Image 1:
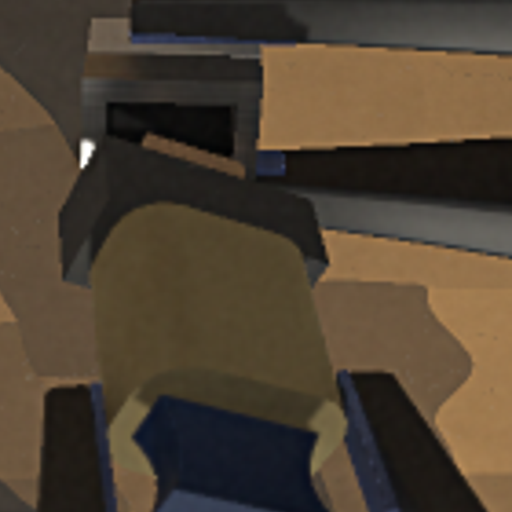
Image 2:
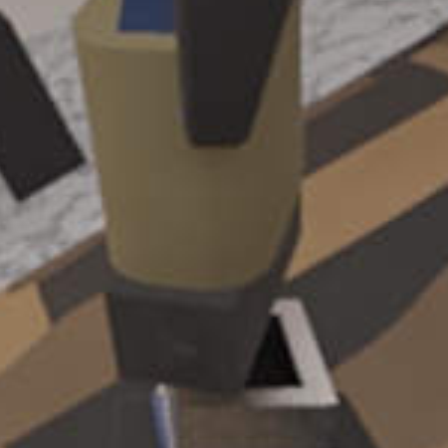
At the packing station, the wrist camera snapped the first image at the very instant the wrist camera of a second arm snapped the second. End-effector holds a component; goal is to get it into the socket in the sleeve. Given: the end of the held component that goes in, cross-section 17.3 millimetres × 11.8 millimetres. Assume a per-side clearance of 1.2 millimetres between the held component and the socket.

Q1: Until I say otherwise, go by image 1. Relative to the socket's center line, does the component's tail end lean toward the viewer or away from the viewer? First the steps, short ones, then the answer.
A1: Tip at (178,173)
50 mm back along its center line: (219,402)
If it were straight, that would be at (173,364)
The difference has a component of 40.7 px away from the viewer
At about 5.72 px/mm, that's 40.7 / 5.72 = 7.1 mm
Its tail end leans asin(7.1 / 50) = 8° that way, so its tip points toward the viewer
=> away
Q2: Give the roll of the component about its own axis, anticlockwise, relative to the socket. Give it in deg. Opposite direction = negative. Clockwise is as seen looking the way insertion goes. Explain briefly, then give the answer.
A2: Across its tip, its midline runs from (133,159) to (223,187)
Matched to the socket, that would run from (128,176) to (228,171)
So it's rolled about 24° clockwise
=> -24
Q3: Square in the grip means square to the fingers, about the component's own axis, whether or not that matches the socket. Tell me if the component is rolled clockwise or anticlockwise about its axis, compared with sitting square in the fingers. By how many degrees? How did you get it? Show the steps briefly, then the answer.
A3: Across its tip, its midline runs from (133,159) to (223,187)
Square in the fingers, that would run from (128,175) to (228,171)
So it's rolled about 23° clockwise
=> clockwise, 23°
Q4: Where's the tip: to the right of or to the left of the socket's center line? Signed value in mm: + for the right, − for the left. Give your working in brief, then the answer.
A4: Tip at (178,173), socket at (169,145)
Gap along the axis ≈ 2.2 mm
Pushed straight in, it lands at (178,167)
Its miss has a component of 9.7 px to the right
Scale that way ≈ 6.11 px/mm
Offset = 9.7 / 6.11 = 1.6 mm
=> 1.6
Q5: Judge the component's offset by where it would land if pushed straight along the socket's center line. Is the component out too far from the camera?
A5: Yes
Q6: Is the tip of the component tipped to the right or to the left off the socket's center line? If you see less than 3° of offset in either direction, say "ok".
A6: left
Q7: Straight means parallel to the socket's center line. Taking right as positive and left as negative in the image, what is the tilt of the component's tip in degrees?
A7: -7°
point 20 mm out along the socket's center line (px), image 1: (167,210)
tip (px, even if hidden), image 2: (219,345)
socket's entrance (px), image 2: (242,350)
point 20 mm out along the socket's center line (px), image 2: (253,234)
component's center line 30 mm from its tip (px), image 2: (205,177)
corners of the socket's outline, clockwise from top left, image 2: (189,317), (277,314), (301,386), (204,389)
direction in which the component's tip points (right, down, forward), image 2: [0.13, 0.72, 0.68]
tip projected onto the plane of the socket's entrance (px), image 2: (218,356)
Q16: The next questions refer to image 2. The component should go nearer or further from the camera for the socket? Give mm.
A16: Further, 2.3 mm.
